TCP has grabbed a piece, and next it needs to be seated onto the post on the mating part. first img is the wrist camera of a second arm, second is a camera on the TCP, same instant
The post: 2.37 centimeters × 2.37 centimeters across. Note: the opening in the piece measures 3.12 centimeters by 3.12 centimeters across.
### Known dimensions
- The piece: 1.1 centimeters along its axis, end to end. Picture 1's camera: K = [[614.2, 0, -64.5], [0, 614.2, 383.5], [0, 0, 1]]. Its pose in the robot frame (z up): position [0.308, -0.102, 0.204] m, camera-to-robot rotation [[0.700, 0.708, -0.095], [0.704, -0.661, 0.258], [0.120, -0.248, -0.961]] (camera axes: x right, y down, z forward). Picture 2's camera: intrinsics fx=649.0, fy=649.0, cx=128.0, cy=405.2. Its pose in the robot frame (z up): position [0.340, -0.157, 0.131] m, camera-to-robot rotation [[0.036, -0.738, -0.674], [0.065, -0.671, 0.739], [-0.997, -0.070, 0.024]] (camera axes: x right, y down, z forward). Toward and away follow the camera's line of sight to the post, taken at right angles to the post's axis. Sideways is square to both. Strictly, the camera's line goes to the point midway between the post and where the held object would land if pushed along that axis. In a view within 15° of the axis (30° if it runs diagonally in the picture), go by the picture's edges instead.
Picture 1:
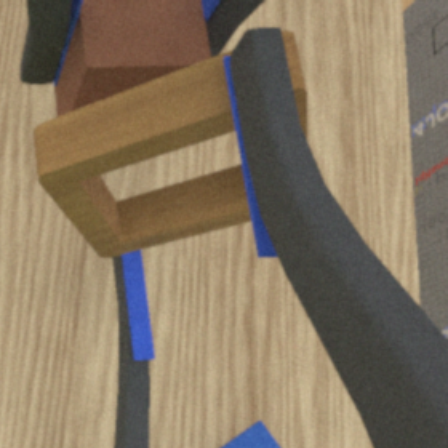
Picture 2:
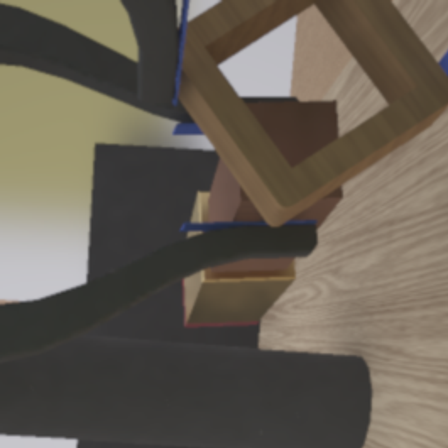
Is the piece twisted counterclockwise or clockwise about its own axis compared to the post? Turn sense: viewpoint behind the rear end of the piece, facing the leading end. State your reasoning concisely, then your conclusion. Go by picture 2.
Across its leading end, its midline runs from (240, 18) to (355, 176)
Matched to the post, that would run from (291, 2) to (302, 192)
So it's rolled about 32° counterclockwise
=> counterclockwise

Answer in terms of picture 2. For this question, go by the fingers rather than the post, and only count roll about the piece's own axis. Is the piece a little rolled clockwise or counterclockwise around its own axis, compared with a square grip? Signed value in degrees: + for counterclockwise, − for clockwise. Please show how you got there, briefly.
Across its leading end, its midline runs from (240, 18) to (355, 176)
Square in the fingers, that would run from (291, 2) to (302, 192)
So it's rolled about 32° counterclockwise
=> 32

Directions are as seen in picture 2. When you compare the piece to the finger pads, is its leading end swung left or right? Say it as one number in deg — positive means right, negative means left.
0

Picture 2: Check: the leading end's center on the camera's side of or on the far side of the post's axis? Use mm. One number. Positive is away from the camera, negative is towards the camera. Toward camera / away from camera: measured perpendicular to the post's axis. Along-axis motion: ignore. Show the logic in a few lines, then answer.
Picture 2: leading end at (297, 96), post at (289, 150)
Picture 1: leading end at (172, 145), post at (129, 108)
Let g be the gap along the axis, d the offset away from picture 2's camera, and s the offset to the right in picture 2
s ≈ -3.5 mm
In picture 2 it looks 10.4 mm out along the axis: 0.49 g + 0.87 d + 0.02 s = 10.4
In picture 1 it looks 9.0 mm out along the axis: 0.82 g + 0.44 d + 0.37 s = 9.0
Solving: g = 8.7 mm, d = 7.1 mm
=> 7.1

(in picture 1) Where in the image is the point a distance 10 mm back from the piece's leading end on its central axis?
(179, 189)

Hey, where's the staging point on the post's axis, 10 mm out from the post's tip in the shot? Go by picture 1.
(134, 151)

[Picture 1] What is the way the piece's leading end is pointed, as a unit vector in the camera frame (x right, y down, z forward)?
[-0.04, -0.97, 0.23]

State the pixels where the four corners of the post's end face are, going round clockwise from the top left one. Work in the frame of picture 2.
(235, 103), (336, 100), (343, 197), (240, 201)

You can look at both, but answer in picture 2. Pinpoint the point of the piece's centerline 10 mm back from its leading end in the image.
(309, 68)

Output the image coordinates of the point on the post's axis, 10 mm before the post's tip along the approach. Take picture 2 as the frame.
(300, 127)

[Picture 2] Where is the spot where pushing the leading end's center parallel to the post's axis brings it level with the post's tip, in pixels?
(287, 117)

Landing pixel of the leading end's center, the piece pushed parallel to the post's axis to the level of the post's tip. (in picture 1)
(167, 107)

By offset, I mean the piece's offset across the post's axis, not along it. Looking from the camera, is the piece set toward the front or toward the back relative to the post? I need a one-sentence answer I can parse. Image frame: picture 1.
It is set toward the back.

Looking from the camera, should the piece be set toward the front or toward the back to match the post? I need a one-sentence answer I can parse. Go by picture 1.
It should be set toward the front.
